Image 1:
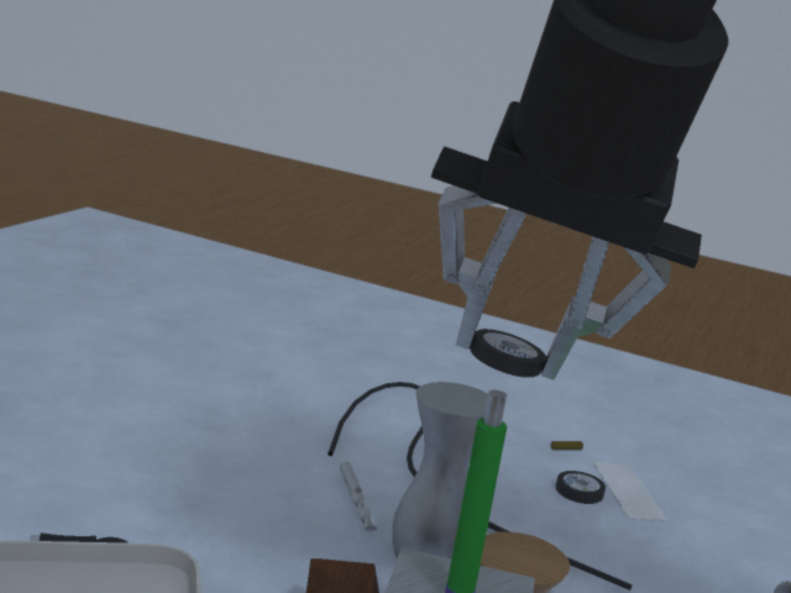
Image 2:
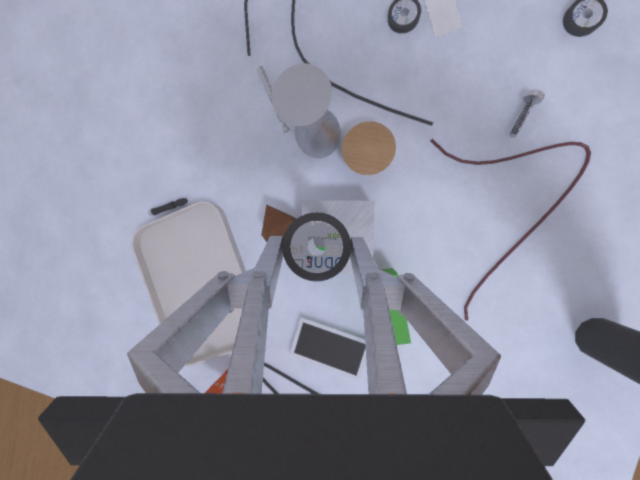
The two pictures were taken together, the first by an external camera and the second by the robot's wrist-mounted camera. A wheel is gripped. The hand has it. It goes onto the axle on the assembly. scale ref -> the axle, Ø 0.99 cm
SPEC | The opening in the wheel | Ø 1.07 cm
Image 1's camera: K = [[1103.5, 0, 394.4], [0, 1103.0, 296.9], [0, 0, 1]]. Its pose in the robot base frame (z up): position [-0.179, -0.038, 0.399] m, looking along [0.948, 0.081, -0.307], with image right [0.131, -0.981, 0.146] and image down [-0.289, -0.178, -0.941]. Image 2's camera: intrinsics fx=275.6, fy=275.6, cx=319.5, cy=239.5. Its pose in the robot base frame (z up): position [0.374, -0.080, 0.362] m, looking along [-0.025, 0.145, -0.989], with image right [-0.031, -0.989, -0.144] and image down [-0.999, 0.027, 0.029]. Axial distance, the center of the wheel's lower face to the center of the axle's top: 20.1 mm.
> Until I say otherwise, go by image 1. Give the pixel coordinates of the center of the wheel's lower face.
(504, 360)
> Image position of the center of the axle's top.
(497, 393)
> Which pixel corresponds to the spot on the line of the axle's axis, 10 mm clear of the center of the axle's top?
(501, 376)
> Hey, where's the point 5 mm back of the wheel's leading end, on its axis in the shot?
(507, 352)
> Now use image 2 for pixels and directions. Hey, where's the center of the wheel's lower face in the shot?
(316, 246)
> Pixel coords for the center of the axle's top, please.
(320, 240)
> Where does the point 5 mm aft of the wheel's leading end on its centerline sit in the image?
(316, 246)
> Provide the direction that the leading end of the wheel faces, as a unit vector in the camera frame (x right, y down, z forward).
[-0.01, 0.00, 1.00]
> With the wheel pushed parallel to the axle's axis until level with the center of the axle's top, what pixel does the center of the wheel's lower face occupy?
(321, 244)
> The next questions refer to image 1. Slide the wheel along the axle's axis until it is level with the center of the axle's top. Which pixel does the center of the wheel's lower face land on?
(498, 395)
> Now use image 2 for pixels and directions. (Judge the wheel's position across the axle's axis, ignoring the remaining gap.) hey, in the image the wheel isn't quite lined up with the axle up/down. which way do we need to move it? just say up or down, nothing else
up
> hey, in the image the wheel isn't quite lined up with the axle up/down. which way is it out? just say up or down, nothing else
down
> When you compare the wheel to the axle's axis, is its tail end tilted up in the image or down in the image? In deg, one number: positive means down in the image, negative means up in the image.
-2
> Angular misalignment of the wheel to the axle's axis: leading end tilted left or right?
left
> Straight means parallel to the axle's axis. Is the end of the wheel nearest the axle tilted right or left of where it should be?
left
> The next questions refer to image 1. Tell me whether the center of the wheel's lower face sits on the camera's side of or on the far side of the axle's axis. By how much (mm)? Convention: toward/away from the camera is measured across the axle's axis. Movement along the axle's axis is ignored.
camera's side, 3.1 mm
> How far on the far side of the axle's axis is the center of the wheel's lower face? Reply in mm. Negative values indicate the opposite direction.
-3.1
